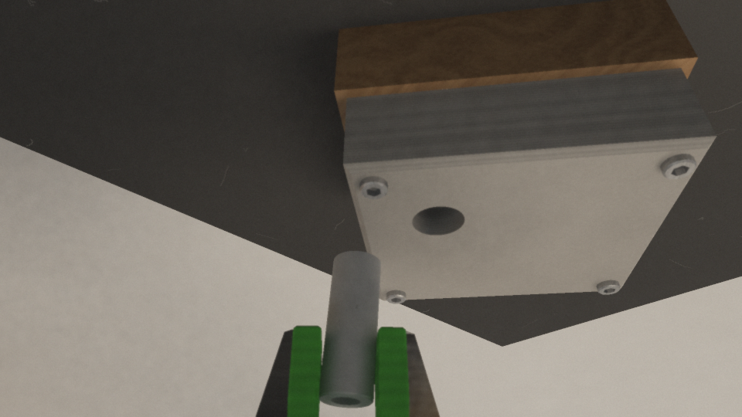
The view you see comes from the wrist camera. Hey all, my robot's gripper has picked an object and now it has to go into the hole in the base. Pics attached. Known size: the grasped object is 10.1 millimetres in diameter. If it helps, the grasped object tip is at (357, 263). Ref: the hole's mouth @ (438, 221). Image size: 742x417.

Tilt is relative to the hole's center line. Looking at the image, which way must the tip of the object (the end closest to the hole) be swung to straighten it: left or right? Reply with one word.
left

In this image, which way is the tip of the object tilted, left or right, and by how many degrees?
Right, 3 degrees

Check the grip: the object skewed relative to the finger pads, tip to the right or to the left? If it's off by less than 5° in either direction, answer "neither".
neither

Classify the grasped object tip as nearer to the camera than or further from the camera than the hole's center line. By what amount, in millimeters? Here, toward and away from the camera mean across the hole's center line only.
1.8 mm nearer

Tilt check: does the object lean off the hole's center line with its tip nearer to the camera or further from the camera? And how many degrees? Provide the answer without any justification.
0°
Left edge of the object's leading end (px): (333, 262)
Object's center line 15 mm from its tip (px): (351, 330)
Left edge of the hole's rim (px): (412, 222)
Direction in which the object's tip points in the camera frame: [0.06, -0.81, 0.58]
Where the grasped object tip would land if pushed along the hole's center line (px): (358, 219)
